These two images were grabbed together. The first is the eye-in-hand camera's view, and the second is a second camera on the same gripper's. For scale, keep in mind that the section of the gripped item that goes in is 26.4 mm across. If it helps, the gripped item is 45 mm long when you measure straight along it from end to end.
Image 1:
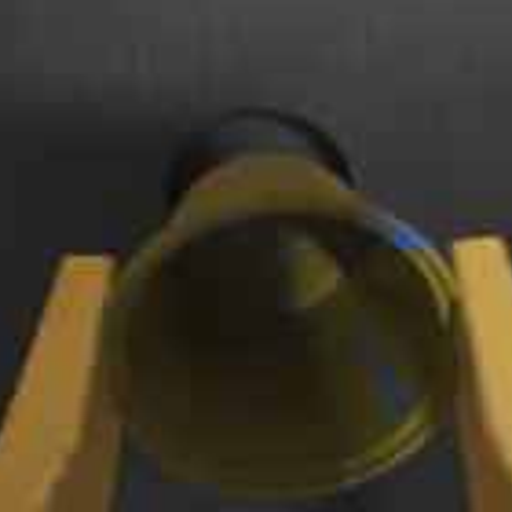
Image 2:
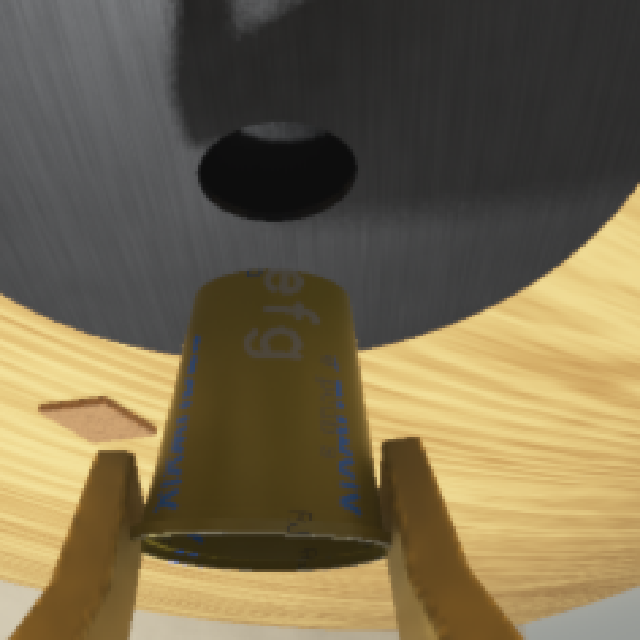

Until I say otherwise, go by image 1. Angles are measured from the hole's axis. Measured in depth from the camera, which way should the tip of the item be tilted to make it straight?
Toward the camera
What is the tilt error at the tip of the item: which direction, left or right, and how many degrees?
Left, 3°
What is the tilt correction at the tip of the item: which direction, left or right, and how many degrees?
Right, 3°
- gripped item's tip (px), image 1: (268, 238)
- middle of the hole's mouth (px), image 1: (259, 193)
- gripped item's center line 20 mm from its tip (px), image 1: (274, 282)
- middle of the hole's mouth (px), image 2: (277, 175)
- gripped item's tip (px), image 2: (272, 305)
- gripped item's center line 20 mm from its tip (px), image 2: (267, 411)
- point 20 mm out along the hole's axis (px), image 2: (280, 260)
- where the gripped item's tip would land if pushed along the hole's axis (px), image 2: (269, 183)
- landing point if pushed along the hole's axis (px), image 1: (268, 181)
